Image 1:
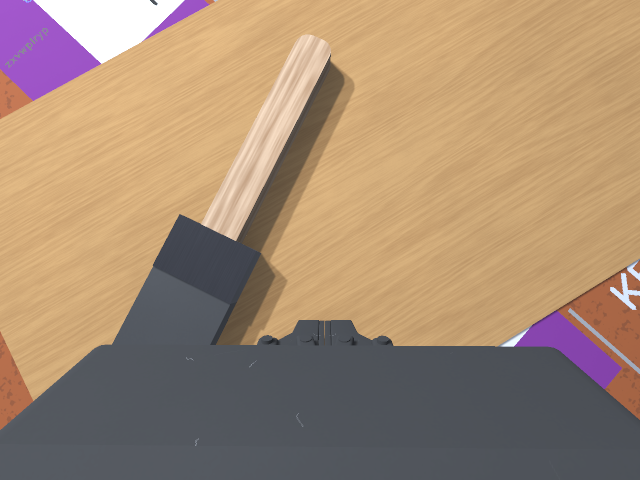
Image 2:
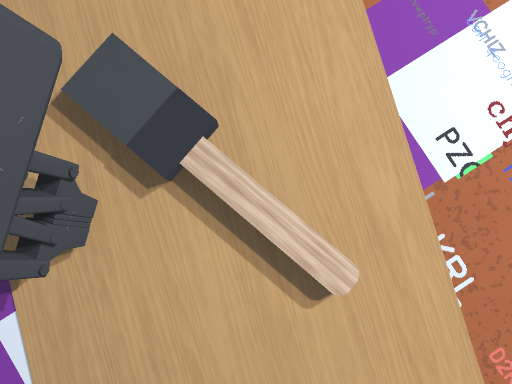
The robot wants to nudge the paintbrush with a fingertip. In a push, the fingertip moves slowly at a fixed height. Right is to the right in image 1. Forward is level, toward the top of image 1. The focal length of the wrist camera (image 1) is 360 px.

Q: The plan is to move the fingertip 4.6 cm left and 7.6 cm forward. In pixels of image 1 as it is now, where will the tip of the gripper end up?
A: (228, 171)

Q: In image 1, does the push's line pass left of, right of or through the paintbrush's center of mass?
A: Right of it

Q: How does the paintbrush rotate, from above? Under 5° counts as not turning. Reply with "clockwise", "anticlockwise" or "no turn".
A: anticlockwise
